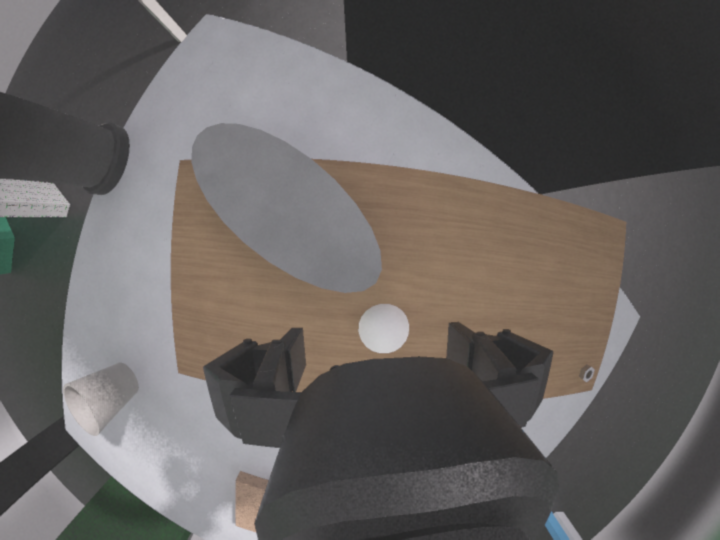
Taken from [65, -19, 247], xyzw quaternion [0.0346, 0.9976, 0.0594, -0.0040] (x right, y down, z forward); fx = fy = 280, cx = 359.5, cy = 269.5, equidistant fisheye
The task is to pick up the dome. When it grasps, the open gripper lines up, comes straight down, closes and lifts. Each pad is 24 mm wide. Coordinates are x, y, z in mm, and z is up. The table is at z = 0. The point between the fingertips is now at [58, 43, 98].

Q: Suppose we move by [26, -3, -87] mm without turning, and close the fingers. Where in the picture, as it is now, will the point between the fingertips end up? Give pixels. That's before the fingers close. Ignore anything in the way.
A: [339, 306]

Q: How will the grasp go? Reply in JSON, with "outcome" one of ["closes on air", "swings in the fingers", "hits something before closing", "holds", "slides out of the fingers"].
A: {"outcome": "hits something before closing"}

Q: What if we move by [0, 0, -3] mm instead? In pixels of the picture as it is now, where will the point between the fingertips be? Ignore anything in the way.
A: [376, 343]

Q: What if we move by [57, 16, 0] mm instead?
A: [283, 374]
